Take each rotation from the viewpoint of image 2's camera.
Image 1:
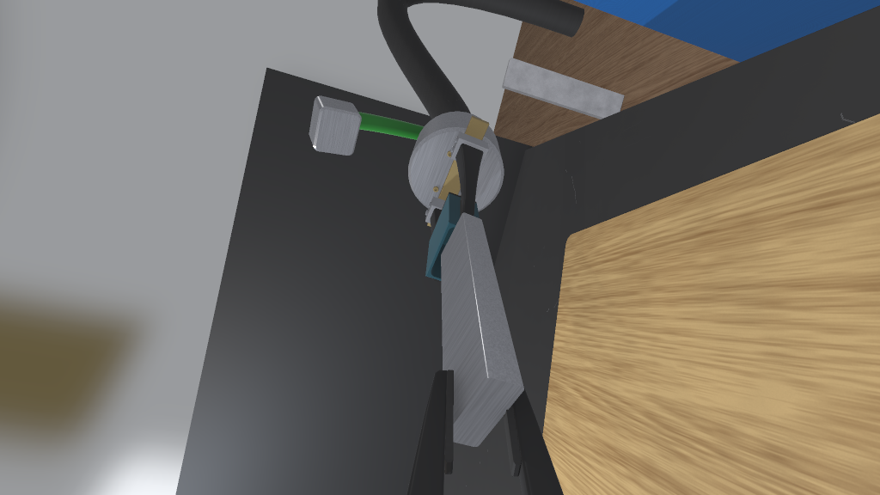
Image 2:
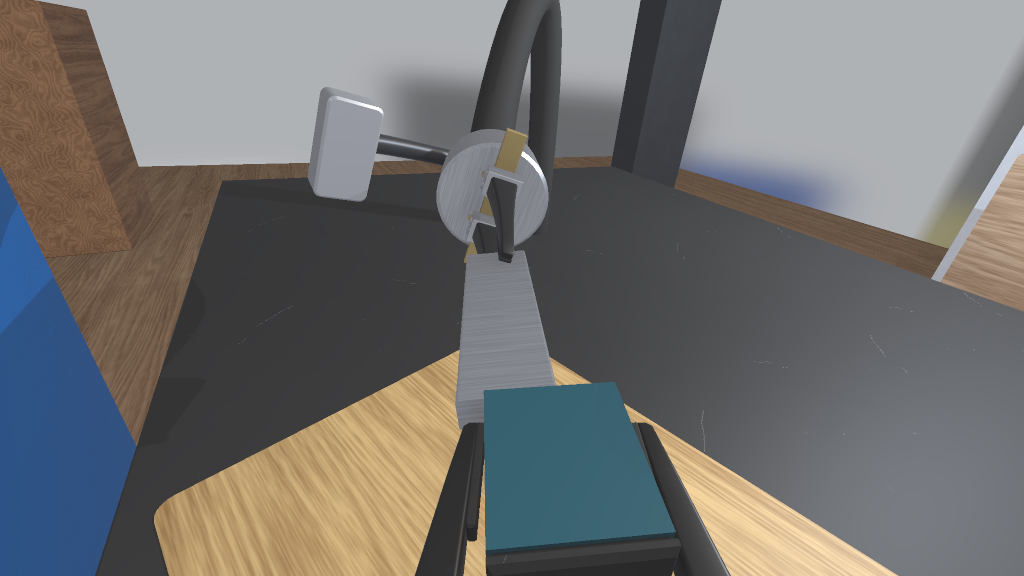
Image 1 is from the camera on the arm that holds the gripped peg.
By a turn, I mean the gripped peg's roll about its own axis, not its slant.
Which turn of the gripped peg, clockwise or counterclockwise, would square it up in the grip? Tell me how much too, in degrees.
23° clockwise

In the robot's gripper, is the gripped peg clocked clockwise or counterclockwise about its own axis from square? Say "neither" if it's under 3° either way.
counterclockwise
